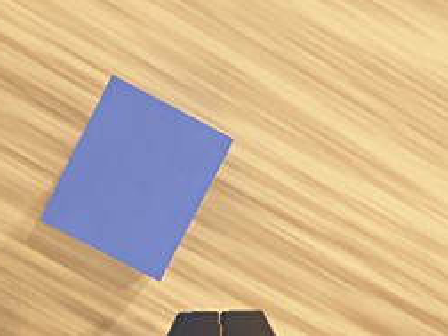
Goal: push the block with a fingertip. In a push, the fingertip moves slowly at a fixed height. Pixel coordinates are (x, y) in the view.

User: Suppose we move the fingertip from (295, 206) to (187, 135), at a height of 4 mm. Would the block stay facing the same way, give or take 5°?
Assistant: No
